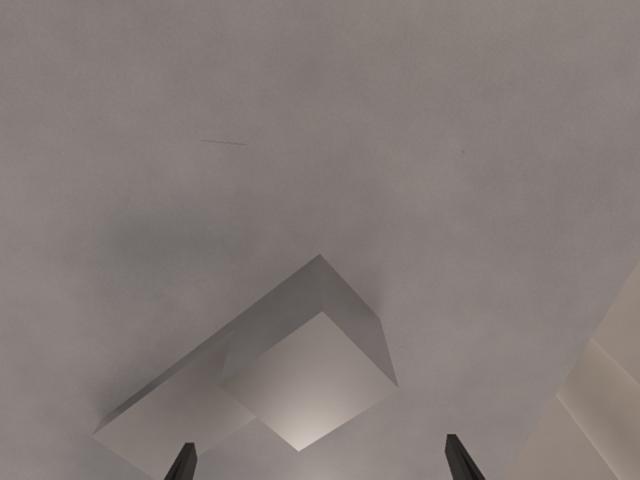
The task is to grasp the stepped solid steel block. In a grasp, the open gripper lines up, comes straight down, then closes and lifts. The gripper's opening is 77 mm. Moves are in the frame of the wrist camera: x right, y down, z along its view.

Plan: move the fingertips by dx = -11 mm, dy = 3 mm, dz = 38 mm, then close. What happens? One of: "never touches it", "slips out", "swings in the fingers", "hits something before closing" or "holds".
slips out

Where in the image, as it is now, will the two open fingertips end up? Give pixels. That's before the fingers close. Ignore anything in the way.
(197, 408) and (388, 402)

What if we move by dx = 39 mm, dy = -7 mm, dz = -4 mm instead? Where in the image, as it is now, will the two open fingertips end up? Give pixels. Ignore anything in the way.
(323, 434) and (580, 426)

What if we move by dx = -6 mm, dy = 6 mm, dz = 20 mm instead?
(196, 438) and (411, 432)

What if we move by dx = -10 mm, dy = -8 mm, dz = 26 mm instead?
(190, 393) and (396, 387)

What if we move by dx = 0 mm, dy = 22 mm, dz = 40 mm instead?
(226, 454) and (415, 448)
